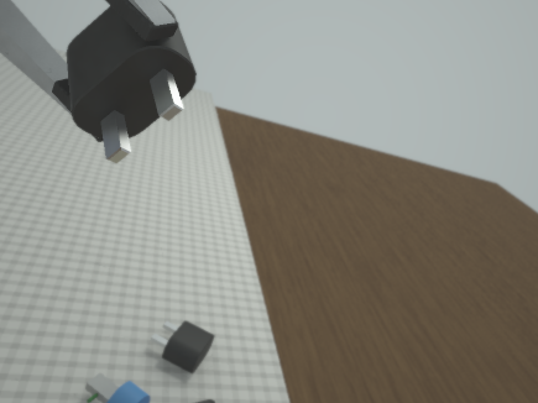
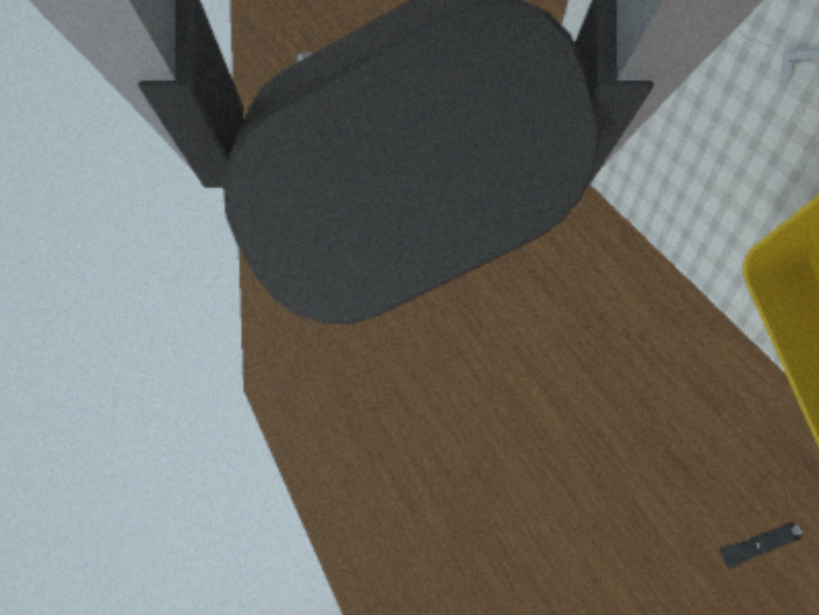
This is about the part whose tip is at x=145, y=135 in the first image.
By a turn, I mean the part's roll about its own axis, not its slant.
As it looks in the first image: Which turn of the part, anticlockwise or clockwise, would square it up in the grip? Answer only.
anticlockwise
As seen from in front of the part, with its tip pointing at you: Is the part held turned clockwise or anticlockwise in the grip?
clockwise
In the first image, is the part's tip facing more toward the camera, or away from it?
toward
